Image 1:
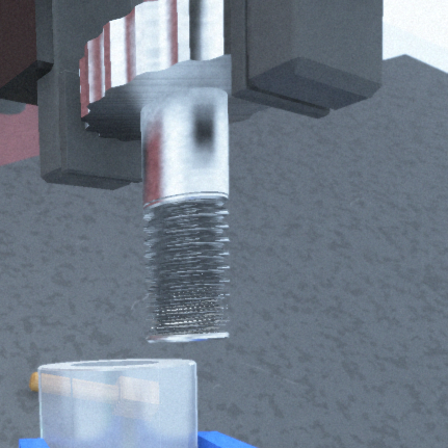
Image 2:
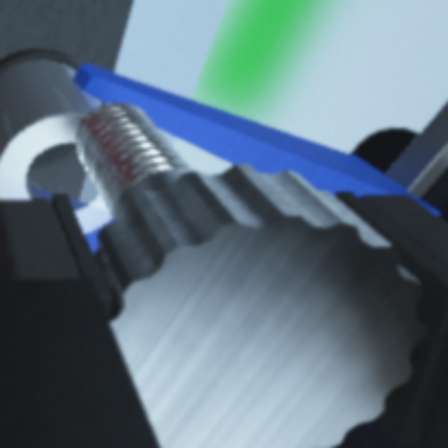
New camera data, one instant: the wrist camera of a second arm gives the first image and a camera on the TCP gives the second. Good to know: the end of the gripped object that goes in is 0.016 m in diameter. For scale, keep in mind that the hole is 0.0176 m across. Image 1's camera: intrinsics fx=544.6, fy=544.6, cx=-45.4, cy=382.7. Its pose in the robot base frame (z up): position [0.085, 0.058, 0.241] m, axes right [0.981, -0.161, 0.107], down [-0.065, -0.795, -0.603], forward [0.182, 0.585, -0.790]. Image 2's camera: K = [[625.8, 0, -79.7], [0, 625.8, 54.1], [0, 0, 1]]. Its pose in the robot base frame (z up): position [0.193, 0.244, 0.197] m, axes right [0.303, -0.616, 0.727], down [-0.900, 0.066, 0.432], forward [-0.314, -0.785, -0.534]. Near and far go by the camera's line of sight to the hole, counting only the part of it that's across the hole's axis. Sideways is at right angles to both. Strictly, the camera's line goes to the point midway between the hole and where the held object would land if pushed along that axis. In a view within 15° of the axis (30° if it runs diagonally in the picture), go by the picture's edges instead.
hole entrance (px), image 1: (113, 363)
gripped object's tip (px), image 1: (186, 340)
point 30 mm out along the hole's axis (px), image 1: (109, 212)
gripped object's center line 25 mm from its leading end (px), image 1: (184, 213)
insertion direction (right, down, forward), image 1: [0.05, 1.00, 0.08]
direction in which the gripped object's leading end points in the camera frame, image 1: [0.05, 1.00, 0.08]
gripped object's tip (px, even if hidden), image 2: (112, 135)
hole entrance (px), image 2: (65, 178)
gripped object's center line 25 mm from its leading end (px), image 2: (159, 205)
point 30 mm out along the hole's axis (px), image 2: (106, 270)
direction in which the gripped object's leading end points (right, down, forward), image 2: [-0.02, -0.33, 0.94]
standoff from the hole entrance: 3.9 mm
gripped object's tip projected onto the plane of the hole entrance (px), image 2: (107, 127)
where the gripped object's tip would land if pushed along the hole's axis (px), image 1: (187, 360)
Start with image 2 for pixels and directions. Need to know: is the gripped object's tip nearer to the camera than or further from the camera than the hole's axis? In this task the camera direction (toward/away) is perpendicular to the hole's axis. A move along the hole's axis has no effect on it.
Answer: nearer
